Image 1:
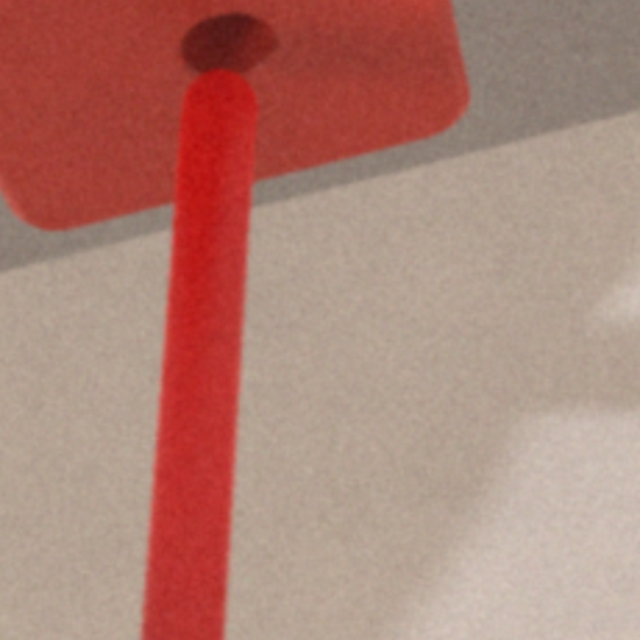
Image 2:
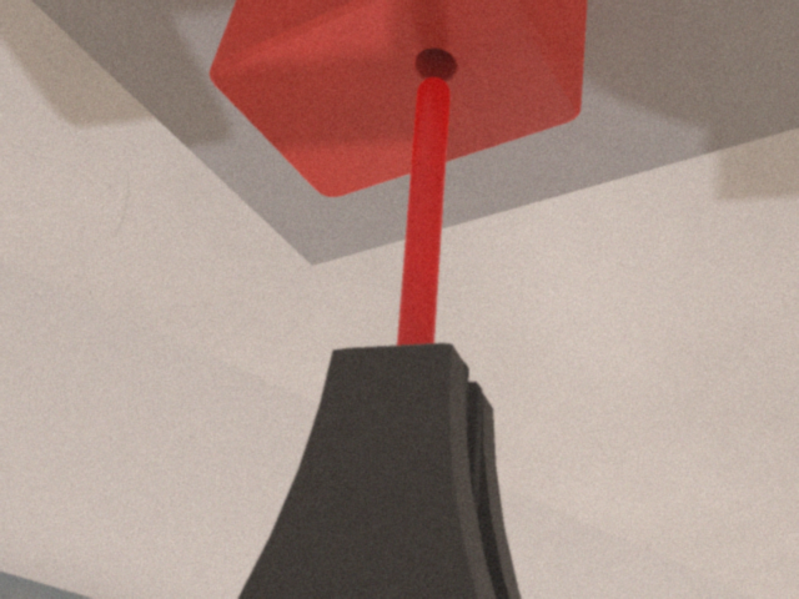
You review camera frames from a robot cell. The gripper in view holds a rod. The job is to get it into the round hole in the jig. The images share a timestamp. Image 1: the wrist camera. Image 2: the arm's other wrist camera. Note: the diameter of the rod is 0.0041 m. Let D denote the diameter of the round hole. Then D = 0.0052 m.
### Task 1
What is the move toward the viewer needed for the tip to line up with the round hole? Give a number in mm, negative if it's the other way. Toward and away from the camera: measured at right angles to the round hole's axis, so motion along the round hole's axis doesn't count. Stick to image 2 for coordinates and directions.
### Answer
0.5

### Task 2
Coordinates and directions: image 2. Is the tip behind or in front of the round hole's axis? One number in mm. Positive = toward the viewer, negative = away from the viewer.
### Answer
-0.5

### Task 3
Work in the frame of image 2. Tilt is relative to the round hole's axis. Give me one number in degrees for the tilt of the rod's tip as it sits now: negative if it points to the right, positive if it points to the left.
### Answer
+5°

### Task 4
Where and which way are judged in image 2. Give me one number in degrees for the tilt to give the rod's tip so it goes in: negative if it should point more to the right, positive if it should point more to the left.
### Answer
-5°

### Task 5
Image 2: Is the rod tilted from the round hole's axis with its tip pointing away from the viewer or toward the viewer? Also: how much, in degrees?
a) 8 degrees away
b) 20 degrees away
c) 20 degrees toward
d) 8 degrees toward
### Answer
d
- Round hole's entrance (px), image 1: (228, 48)
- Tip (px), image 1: (221, 78)
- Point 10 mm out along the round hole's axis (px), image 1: (250, 195)
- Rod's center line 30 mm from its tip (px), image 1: (187, 573)
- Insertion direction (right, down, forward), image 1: [-0.10, -0.89, 0.45]
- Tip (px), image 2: (434, 81)
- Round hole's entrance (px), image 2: (435, 65)
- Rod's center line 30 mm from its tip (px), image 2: (418, 302)
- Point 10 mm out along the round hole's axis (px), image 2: (424, 123)
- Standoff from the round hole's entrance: 2.1 mm
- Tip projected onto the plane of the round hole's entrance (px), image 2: (436, 69)
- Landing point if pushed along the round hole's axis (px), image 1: (217, 48)
